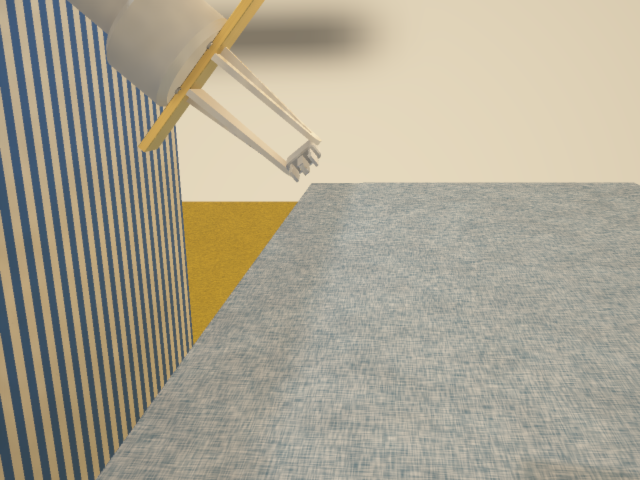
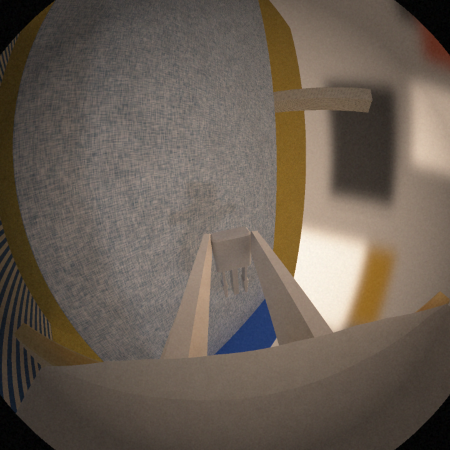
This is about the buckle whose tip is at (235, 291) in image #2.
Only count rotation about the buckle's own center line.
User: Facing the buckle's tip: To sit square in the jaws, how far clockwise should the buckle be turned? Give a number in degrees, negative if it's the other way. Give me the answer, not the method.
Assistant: -12
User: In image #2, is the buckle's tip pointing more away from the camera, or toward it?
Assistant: away
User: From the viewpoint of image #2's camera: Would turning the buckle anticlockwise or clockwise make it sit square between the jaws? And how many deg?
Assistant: 12° clockwise
